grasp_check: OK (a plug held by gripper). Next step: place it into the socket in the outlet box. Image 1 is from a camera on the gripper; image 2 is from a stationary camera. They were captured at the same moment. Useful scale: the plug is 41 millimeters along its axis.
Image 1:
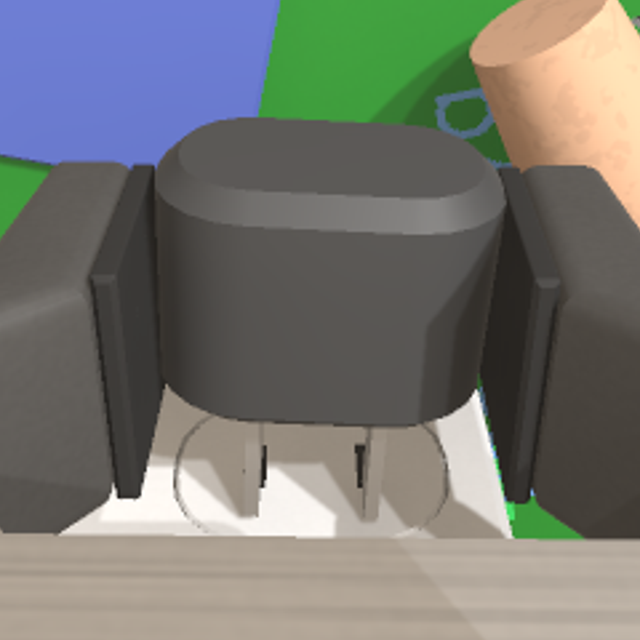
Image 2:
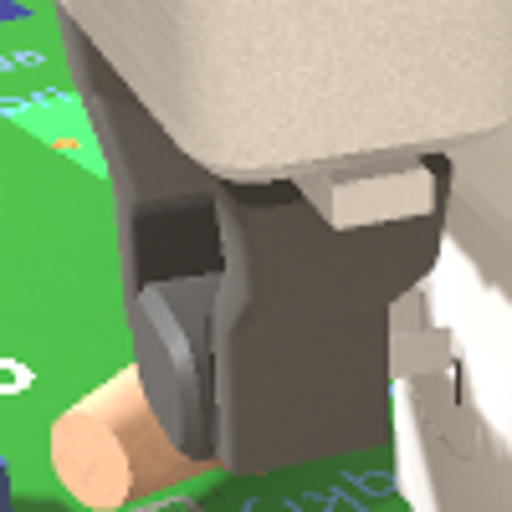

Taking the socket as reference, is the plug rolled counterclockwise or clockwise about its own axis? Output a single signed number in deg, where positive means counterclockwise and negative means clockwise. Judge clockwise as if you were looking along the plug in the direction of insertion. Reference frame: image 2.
-2
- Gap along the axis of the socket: 0.4 mm
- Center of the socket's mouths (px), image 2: [441, 364]
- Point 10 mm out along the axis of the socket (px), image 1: [311, 396]
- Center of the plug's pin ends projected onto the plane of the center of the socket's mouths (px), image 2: [440, 327]
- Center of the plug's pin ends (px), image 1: [311, 500]
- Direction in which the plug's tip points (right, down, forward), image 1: [-0.05, 0.86, 0.51]
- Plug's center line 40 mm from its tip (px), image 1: [331, 168]
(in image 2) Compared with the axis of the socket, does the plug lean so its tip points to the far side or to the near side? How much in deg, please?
Near side, 2°
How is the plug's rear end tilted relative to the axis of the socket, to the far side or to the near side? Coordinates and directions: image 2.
Far side
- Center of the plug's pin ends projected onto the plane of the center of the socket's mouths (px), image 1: [311, 503]
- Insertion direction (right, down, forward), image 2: [0.88, -0.16, 0.44]
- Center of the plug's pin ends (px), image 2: [438, 327]
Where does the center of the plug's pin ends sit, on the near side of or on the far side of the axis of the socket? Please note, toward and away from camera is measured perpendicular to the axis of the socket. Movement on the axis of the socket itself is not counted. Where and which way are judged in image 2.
Near side
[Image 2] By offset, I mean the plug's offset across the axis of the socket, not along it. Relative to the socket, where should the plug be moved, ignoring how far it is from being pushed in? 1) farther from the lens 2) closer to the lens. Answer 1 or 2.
1
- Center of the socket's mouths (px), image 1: [311, 465]
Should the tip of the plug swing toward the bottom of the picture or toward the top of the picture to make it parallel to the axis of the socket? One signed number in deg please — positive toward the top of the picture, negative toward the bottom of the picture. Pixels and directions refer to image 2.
1
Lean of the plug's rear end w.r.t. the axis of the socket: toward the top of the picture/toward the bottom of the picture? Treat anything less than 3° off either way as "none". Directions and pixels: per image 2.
none
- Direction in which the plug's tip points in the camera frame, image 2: [0.90, -0.15, 0.41]
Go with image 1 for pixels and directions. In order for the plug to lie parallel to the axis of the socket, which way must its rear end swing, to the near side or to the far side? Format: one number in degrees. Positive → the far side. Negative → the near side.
0
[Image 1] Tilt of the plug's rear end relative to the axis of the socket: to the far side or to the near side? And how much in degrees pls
0°
